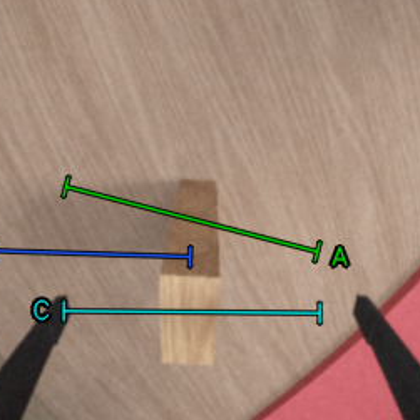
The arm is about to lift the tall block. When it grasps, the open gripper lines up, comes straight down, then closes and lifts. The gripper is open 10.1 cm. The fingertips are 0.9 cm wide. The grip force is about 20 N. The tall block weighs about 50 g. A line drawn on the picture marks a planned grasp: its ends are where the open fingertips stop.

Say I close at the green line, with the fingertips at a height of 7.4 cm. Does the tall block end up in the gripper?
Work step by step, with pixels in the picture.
Open fingertips: (65, 186) and (317, 251)
Way in: clear.
Between the pads: nothing. They close 0.3 cm to the side of it.
Answer: No.
